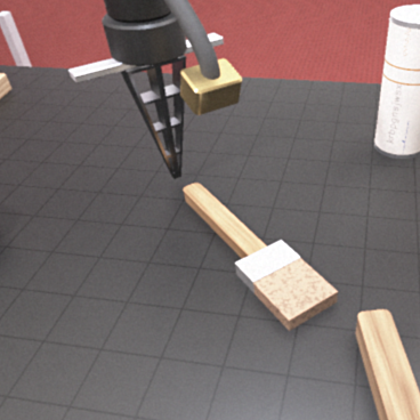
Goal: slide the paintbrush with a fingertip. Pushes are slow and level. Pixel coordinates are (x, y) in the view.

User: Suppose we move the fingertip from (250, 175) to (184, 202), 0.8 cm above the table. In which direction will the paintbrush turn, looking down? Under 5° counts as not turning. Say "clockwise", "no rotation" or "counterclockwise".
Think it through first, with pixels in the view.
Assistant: In the view, it goes mostly left.
The center of mass is at (256, 254).
The push's line passes above the center of mass.
Pushing left, above the center of mass, turns it counterclockwise.
Answer: counterclockwise
